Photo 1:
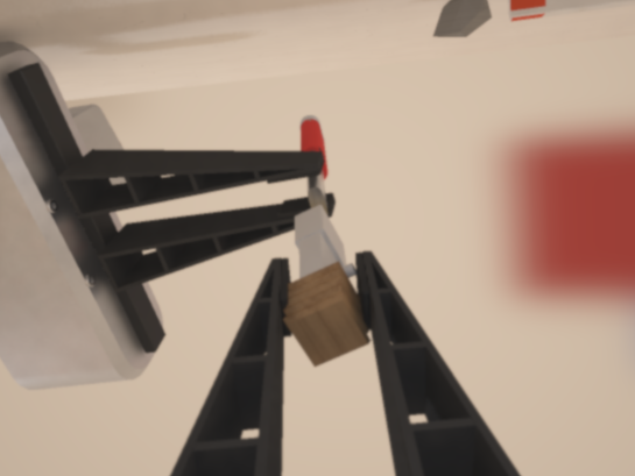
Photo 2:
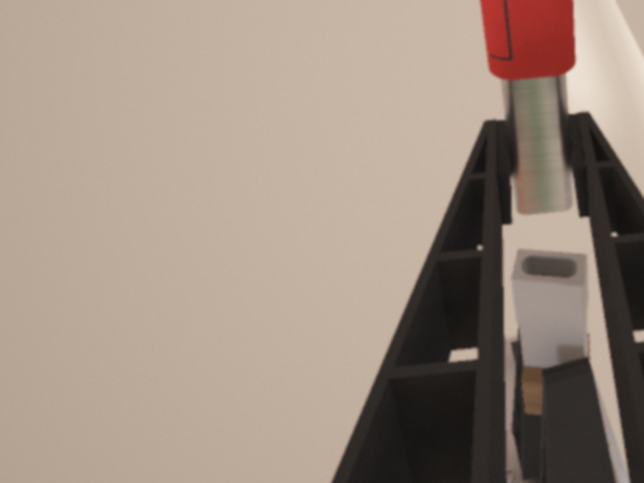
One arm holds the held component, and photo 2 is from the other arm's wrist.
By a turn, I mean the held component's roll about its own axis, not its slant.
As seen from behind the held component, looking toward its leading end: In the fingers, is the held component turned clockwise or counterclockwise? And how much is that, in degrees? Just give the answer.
Counterclockwise, 23°
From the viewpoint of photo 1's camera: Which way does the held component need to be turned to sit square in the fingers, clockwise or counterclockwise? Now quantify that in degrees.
Clockwise, 23°
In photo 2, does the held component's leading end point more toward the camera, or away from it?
Toward
